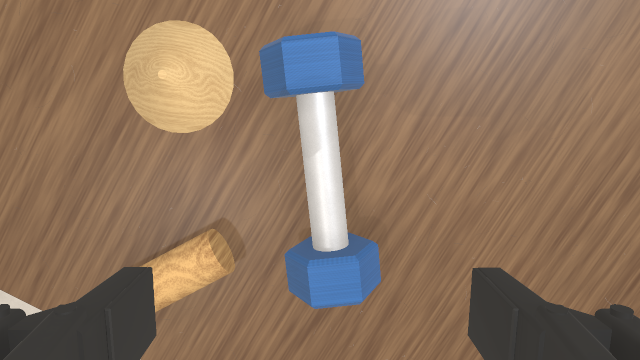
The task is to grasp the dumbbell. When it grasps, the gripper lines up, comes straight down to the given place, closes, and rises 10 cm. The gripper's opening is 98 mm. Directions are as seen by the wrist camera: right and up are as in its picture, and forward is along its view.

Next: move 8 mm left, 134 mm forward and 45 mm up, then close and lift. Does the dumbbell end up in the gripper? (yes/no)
no

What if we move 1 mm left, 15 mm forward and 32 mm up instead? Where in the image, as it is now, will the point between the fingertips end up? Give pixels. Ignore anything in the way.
(309, 197)
